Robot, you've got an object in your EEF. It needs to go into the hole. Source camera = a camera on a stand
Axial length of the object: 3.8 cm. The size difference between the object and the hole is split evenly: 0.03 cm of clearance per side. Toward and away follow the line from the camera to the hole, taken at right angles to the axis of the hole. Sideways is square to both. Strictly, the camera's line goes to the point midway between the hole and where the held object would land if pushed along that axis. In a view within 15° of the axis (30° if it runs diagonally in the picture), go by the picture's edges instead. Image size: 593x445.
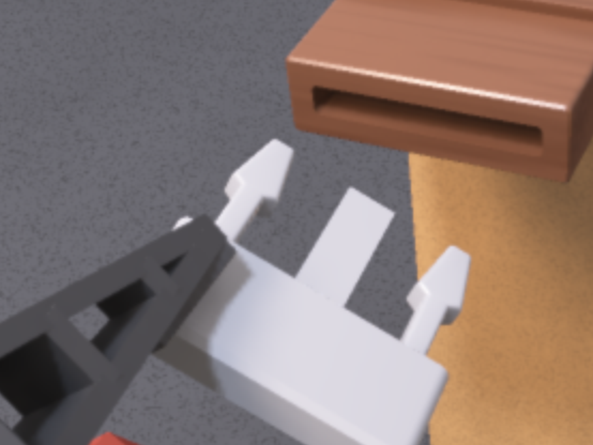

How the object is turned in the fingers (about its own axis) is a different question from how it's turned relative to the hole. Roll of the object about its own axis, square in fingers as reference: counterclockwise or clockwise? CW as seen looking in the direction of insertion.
counterclockwise
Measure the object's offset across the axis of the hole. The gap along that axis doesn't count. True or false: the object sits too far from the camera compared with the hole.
True
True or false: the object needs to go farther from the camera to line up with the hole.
False
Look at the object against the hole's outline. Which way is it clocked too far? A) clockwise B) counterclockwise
A
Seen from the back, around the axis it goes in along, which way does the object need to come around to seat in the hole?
Counterclockwise
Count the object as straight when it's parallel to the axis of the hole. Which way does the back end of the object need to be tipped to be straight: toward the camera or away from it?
The back end needs to be tipped away from the camera.
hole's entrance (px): (424, 120)
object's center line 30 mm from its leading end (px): (283, 353)
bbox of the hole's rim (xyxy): [310, 84, 542, 157]
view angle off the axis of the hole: 42°
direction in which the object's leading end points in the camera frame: [0.33, -0.64, 0.70]
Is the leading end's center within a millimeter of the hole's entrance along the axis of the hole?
no
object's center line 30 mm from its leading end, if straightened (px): (267, 354)
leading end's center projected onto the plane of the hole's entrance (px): (418, 132)
